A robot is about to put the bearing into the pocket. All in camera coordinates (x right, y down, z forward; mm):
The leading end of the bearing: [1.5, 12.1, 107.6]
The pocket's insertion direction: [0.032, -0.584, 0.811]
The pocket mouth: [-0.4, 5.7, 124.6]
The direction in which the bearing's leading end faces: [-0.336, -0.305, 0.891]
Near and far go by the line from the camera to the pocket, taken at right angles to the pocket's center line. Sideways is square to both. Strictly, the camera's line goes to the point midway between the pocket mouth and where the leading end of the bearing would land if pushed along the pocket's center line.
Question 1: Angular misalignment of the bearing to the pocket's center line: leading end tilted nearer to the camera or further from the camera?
further

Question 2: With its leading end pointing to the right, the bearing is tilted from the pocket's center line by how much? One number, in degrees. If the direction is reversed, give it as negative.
-20.9

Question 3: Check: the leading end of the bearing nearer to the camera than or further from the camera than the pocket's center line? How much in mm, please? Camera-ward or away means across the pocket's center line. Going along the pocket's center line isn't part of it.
nearer, 5 mm

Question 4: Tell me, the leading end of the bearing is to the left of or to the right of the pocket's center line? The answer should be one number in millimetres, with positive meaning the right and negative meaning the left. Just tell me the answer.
+2
